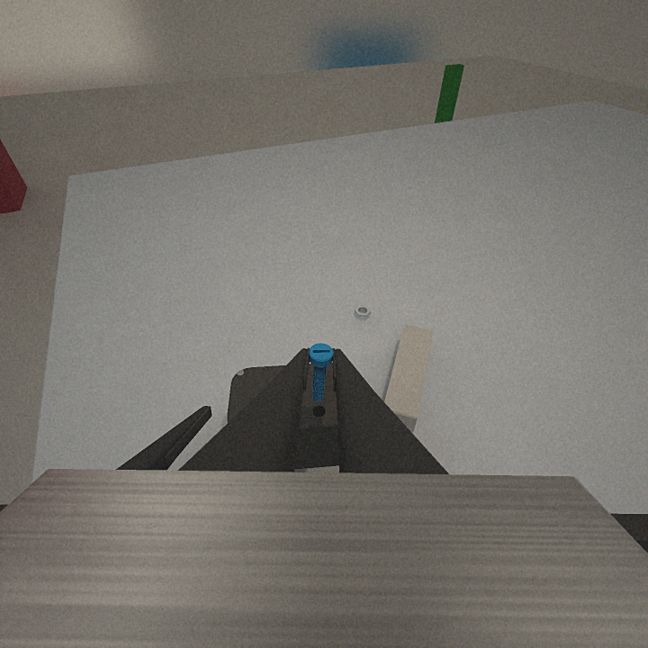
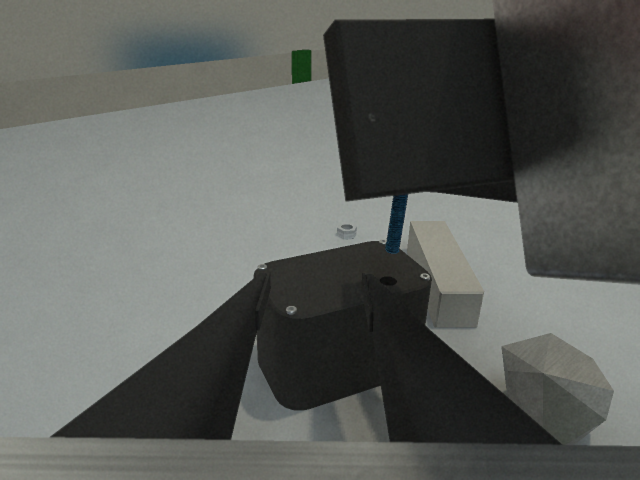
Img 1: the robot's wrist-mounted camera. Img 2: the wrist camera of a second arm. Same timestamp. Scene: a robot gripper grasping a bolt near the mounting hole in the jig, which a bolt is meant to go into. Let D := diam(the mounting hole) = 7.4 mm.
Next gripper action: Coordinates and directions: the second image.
Swing the bolt's top 3° to the left, pivoting on its tip. Shift the bolt 1.6 mm further from the camera. Then push it straight in.
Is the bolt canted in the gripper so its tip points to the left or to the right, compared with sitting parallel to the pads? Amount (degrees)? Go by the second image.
Left, 3°
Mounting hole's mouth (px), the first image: (318, 411)
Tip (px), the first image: (317, 397)
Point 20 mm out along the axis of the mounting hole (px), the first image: (318, 390)
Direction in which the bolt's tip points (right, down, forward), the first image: [-0.05, 0.71, 0.71]
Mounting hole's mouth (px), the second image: (388, 280)
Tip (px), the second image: (392, 250)
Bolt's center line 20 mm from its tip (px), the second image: (399, 206)
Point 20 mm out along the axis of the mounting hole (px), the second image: (392, 239)
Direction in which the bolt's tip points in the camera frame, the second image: [-0.07, 0.88, 0.46]
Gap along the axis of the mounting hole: 15.8 mm
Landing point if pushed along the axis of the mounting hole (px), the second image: (388, 282)
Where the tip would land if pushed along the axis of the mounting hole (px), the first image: (318, 413)
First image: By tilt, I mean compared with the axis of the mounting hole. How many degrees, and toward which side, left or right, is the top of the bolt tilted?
3 degrees, right
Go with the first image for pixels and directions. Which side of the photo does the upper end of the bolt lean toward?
The right.
